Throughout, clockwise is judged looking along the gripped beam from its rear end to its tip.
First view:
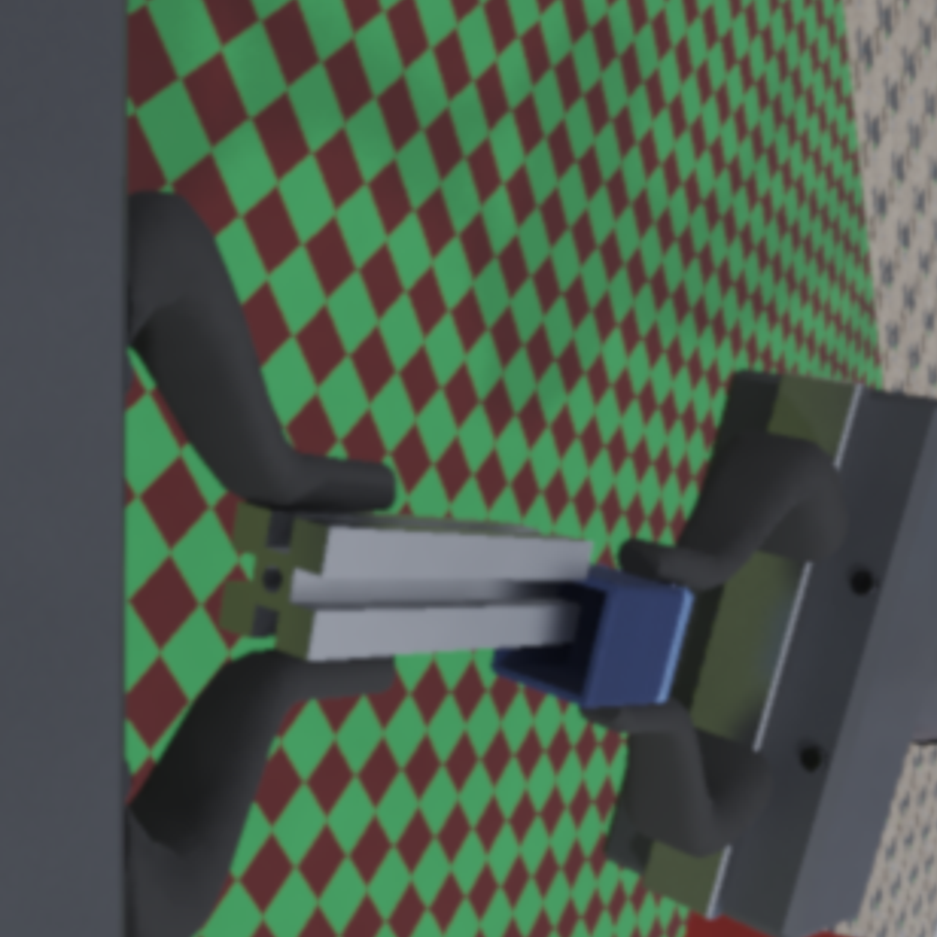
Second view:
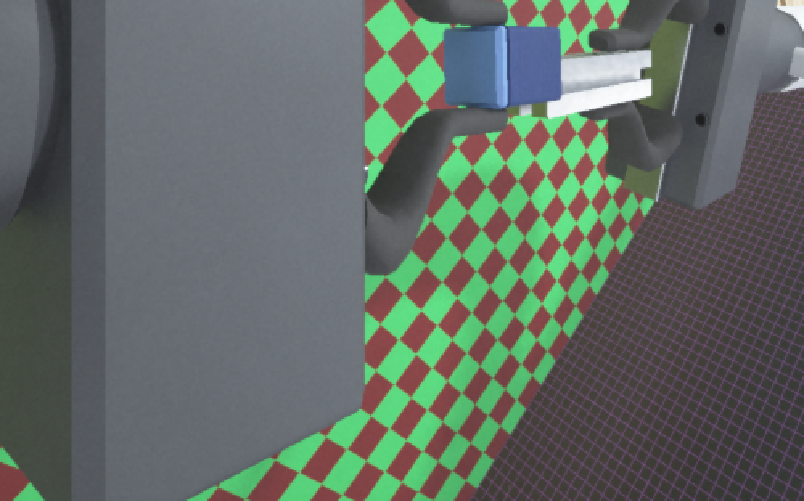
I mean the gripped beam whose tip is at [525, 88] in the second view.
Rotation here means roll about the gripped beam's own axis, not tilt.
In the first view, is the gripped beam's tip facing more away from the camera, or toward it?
Away
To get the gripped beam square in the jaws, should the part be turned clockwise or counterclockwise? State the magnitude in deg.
13° counterclockwise
